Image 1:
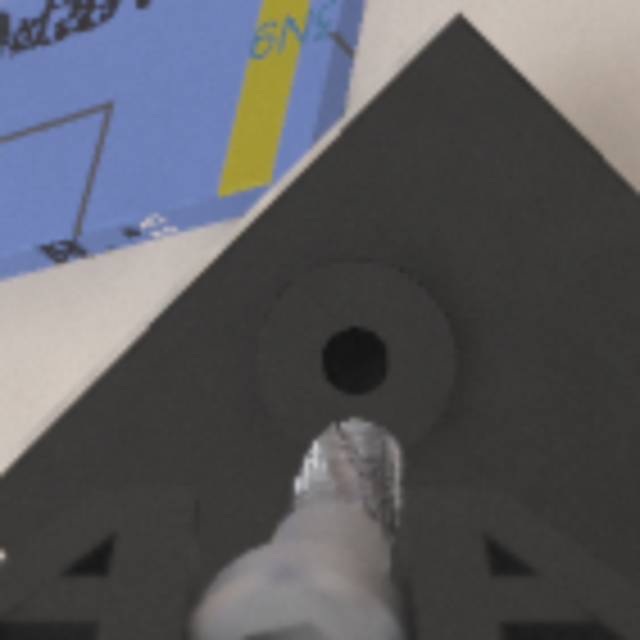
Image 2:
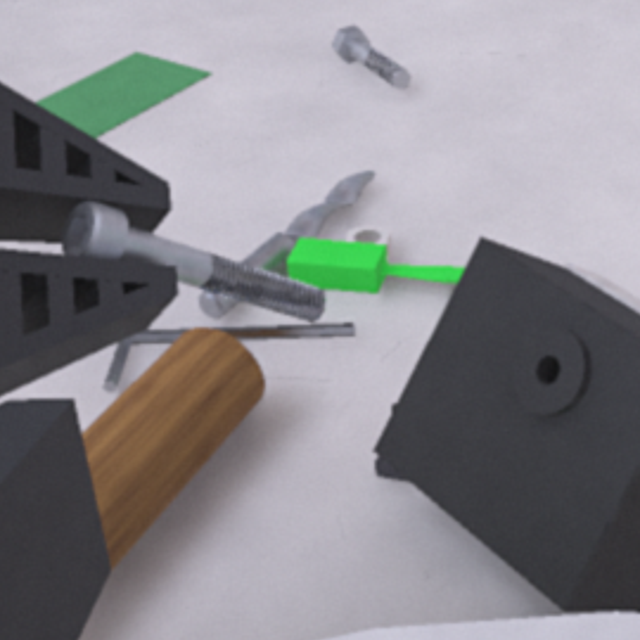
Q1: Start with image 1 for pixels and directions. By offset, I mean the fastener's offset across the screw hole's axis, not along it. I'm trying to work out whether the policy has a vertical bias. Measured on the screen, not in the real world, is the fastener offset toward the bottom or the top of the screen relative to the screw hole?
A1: Top

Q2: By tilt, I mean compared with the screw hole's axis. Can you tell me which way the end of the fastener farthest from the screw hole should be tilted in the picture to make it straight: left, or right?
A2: Right
